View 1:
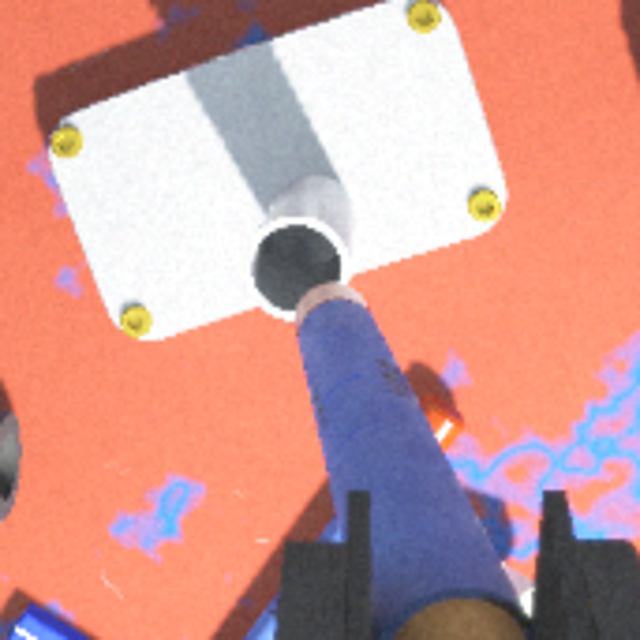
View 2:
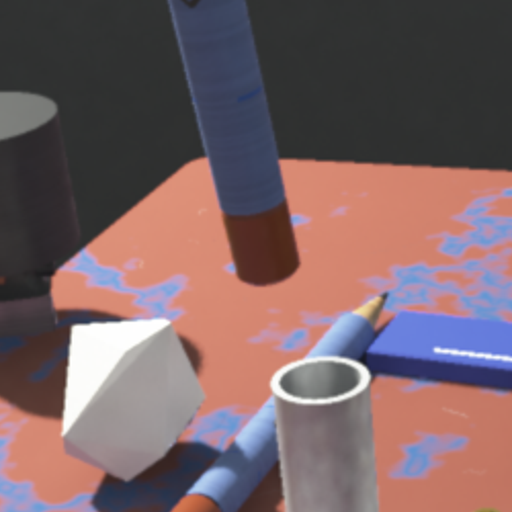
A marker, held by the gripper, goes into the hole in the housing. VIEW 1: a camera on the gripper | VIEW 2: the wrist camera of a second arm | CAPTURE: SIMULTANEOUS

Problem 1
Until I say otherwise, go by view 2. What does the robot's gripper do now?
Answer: Tilt the marker's tail end 6° right and 3° farther from the camera, pivoting on its leading end. Shift the marker 6.9 mm right and 2.5 mm closer to the camera. Then guide it straight in.
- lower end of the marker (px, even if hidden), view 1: (331, 319)
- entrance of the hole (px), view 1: (296, 268)
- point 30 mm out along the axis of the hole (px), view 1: (282, 312)
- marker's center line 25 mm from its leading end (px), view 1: (346, 359)
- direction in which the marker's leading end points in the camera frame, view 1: [-0.12, -0.38, 0.92]
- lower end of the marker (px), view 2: (269, 273)
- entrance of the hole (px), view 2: (320, 379)
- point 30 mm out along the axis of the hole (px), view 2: (305, 217)
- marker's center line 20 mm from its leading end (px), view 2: (244, 162)
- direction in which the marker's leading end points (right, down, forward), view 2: [0.15, 0.80, 0.59]
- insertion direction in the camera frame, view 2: [0.06, 0.84, 0.54]
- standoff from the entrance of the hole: 19.8 mm
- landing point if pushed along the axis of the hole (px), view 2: (280, 377)
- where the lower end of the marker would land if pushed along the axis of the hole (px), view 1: (336, 290)
